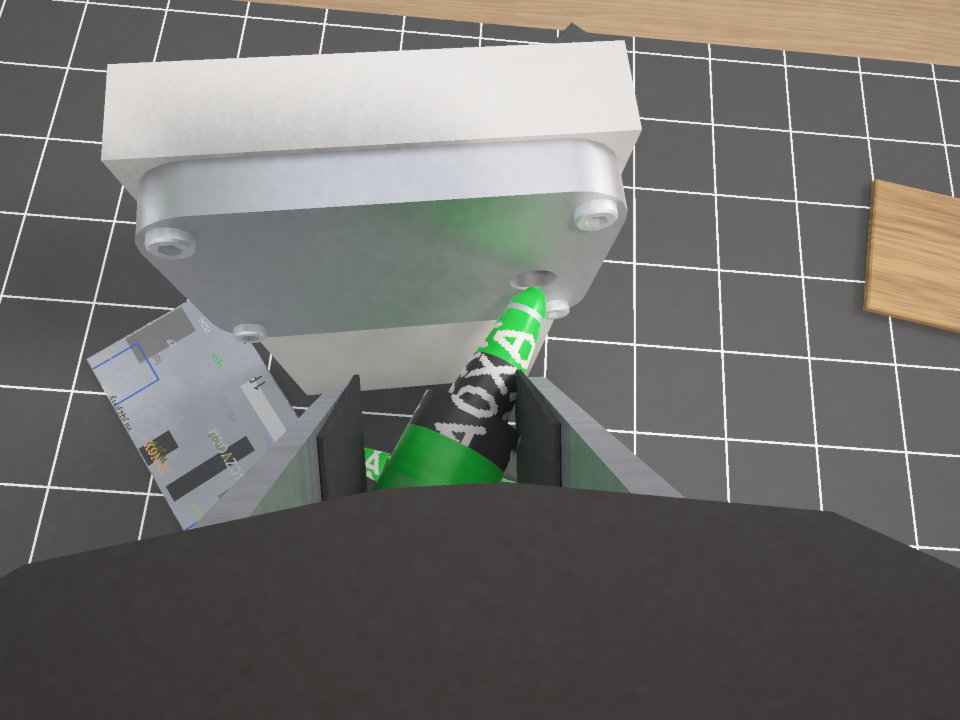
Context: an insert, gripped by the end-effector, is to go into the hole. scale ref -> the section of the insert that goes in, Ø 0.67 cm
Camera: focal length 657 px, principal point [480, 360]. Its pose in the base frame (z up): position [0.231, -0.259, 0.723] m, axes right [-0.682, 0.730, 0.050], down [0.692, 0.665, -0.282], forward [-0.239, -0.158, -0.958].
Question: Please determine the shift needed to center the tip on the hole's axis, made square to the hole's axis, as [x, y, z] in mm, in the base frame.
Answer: [0.0, 0.0, -1.4]
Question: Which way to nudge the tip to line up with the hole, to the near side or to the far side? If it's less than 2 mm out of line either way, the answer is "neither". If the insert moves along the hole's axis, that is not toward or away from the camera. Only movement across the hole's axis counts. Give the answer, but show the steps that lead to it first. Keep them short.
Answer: Tip at [536, 292], hole at [533, 280]
Gap along the axis ≈ 2.9 mm
Pushed straight in, it lands at [534, 277]
Its miss has a component of 3.1 px to the near side
Scale that way ≈ 2.19 px/mm
Offset = 3.1 / 2.19 = 1.4 mm
=> neither
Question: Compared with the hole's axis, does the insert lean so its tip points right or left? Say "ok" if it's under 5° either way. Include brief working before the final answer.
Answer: Tip at [536, 292]
30 mm back along its center line: [457, 446]
If it were straight, that would be at [559, 466]
The difference has a component of 97.6 px left
At about 6.24 px/mm, that's 97.6 / 6.24 = 15.6 mm
Its tail end leans asin(15.6 / 30) = 31° that way, so its tip points right
=> right
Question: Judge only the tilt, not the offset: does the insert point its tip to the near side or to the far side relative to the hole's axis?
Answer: far side
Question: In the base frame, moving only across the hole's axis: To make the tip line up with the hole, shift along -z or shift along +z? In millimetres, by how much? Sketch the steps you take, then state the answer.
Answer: Move right ≈ -0.2 mm, along [-0.74, 0.65, 0.18]
Move to the far side ≈ 1.4 mm, along [-0.13, 0.12, -0.98]
z: -0.2 × 0.18 + 1.4 × -0.98 = -1.4 mm
=> 1.4 mm -z
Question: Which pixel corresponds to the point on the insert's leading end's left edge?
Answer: [527, 289]
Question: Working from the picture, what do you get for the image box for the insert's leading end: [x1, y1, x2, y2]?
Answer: [527, 286, 545, 298]
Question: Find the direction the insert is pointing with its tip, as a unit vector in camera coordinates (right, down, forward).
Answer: [0.44, -0.85, 0.29]
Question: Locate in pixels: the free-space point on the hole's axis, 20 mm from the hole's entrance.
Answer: [548, 390]
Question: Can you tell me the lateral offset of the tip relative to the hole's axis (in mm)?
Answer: 1.4
